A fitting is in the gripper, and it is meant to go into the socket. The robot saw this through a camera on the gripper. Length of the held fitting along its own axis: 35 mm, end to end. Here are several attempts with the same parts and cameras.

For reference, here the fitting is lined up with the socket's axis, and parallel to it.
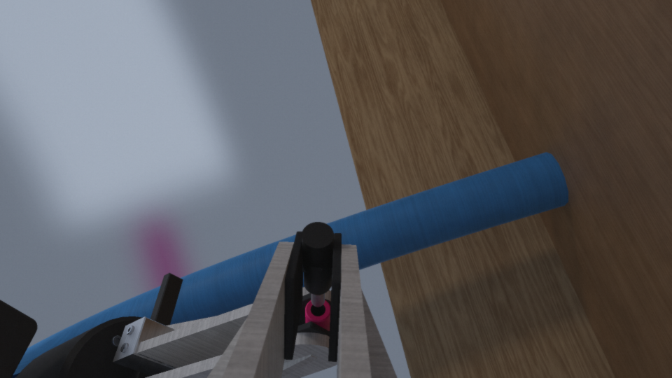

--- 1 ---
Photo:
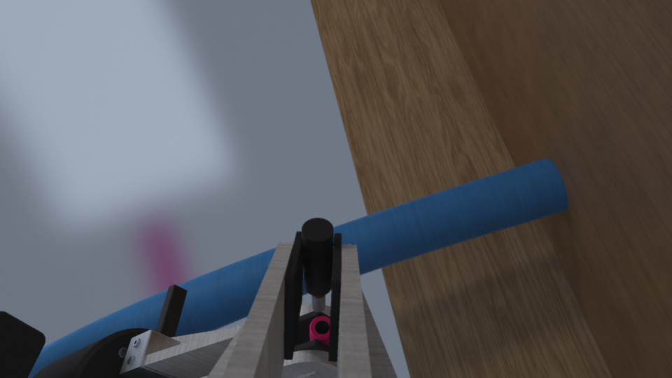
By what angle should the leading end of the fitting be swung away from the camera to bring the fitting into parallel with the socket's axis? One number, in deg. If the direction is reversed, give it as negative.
6.3

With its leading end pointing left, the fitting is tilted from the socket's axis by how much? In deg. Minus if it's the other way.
-0.5

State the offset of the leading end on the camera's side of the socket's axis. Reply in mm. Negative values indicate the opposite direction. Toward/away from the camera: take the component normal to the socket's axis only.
-0.7

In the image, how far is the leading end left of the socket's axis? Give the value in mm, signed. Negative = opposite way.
1.2

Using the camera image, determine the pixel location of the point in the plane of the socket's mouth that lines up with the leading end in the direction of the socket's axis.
(318, 325)

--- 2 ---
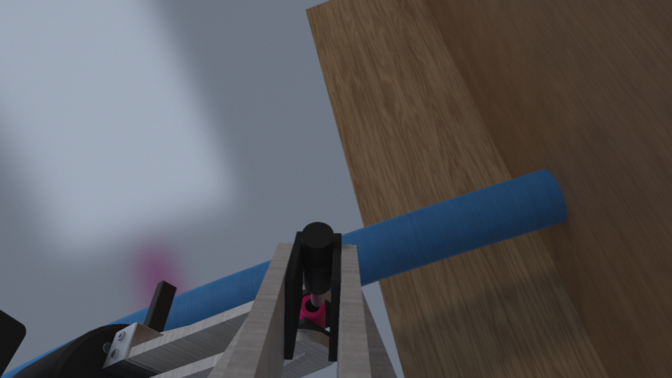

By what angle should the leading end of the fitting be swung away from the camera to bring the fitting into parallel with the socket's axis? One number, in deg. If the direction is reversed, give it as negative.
-3.1

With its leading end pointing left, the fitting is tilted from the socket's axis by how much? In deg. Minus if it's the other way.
-0.2

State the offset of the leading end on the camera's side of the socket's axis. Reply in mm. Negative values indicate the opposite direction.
-0.4

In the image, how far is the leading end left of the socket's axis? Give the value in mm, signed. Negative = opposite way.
-1.8

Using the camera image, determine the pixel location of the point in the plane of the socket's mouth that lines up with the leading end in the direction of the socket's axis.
(318, 304)
